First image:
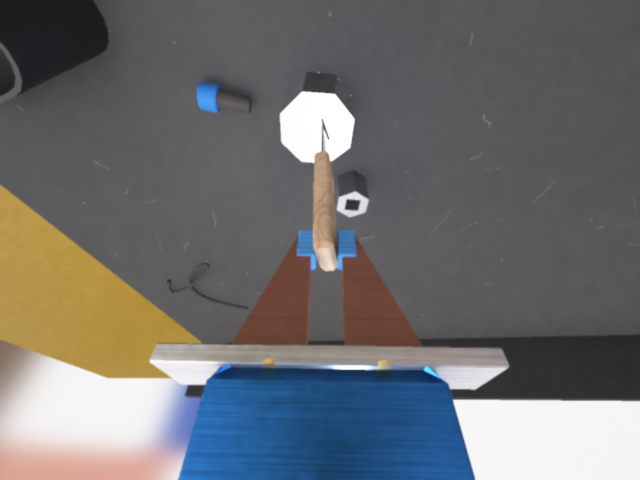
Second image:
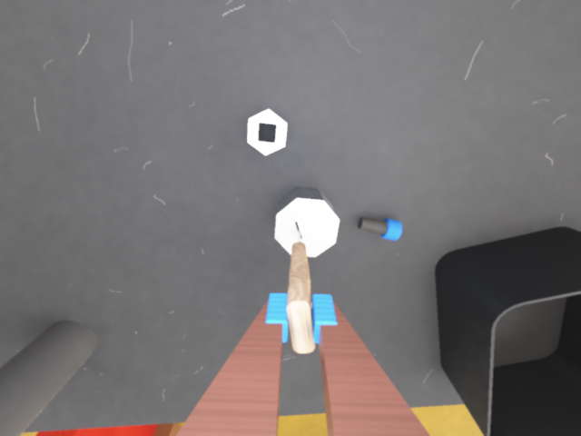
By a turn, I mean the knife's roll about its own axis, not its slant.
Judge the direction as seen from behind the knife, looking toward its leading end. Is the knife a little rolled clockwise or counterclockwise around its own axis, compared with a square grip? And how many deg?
9° counterclockwise
